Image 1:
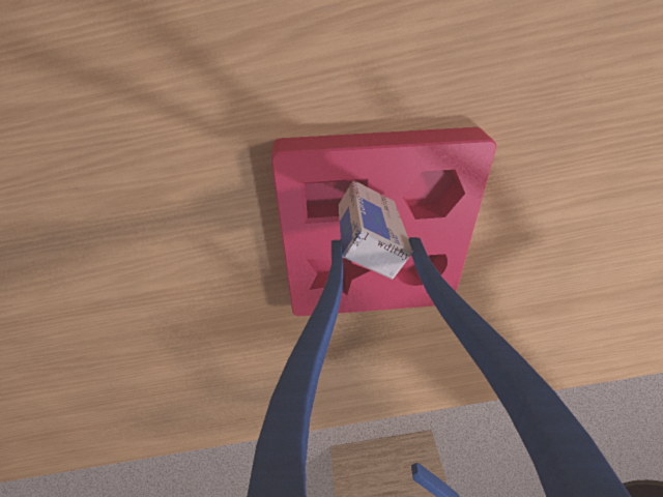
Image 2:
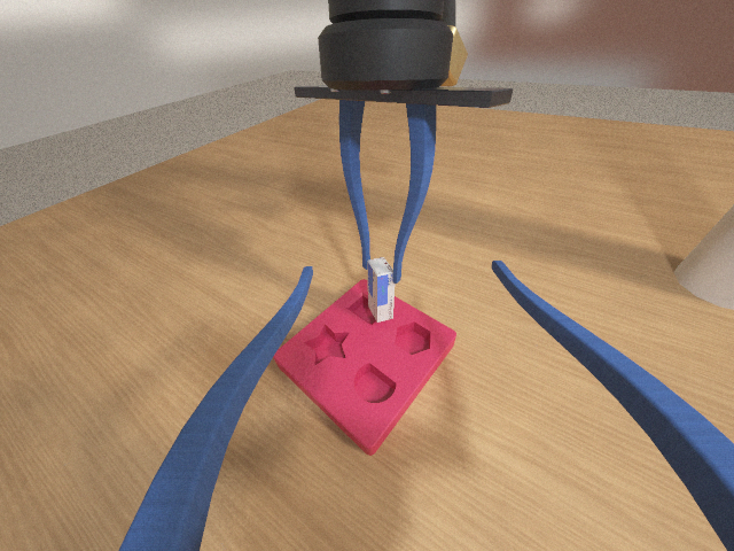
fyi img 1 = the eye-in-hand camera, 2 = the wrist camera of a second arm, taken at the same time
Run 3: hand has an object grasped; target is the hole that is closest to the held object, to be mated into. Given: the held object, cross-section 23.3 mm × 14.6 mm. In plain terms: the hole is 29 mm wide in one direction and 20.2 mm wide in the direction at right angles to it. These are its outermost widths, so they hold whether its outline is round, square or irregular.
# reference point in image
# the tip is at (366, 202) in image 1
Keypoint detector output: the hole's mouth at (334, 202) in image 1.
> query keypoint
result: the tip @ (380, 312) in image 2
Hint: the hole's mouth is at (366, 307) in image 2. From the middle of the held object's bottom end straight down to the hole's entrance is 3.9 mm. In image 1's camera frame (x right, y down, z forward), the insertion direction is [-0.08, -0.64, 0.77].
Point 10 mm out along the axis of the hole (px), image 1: (336, 212)
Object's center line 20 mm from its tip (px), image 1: (370, 220)
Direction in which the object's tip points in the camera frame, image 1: [0.00, -0.53, 0.85]
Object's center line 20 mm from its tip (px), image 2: (380, 295)
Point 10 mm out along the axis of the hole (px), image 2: (366, 300)
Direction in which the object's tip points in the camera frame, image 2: [0.01, 0.81, 0.58]
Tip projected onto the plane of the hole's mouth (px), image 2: (380, 315)
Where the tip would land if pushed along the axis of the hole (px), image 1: (364, 198)

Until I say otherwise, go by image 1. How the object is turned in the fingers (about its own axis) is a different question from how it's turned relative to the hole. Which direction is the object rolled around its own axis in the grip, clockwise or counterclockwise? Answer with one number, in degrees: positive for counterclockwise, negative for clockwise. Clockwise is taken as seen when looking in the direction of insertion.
-29.9

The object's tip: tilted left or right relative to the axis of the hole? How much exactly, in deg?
2.3° right

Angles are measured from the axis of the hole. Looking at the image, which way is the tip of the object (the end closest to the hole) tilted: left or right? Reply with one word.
right

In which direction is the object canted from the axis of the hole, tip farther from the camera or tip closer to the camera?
Farther

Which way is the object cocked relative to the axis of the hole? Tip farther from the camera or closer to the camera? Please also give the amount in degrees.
8.6° farther

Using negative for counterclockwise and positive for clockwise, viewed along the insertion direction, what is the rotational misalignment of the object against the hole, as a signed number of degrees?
+29.9°

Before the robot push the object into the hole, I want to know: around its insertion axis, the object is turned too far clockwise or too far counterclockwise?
Too far clockwise
